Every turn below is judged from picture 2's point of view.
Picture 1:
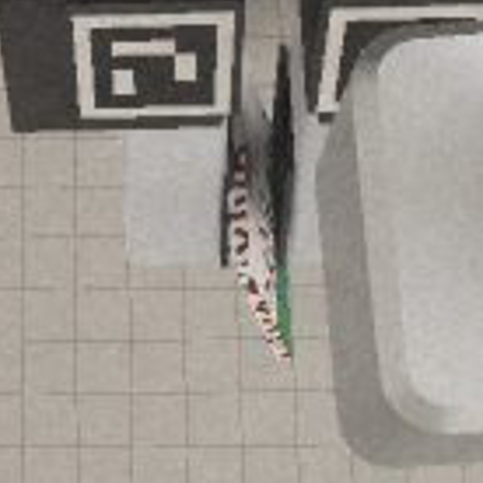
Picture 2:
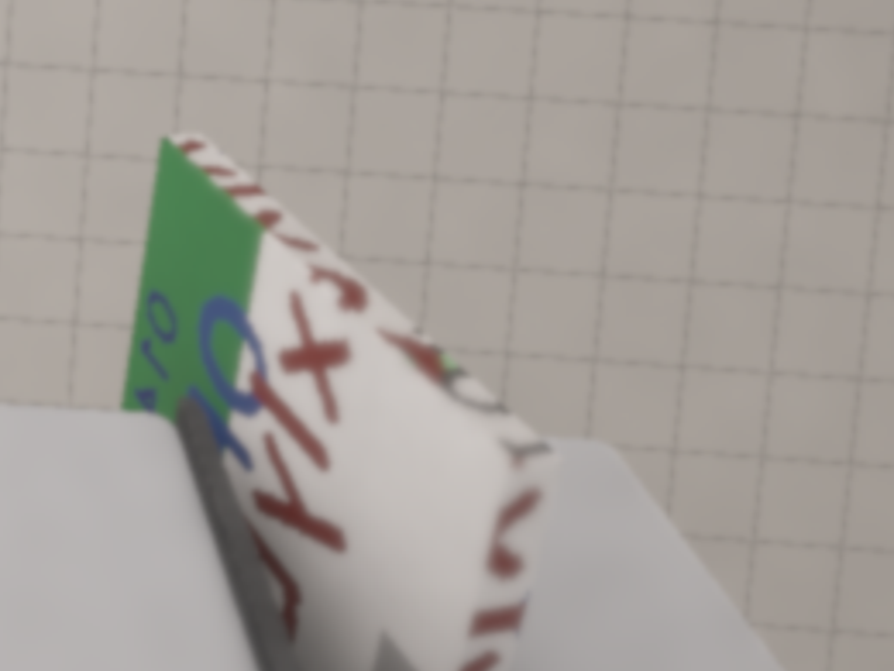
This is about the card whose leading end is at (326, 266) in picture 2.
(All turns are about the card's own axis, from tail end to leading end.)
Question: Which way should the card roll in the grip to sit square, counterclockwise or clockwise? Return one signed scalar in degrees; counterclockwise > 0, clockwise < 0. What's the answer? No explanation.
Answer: -16
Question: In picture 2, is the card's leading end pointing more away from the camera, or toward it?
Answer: toward
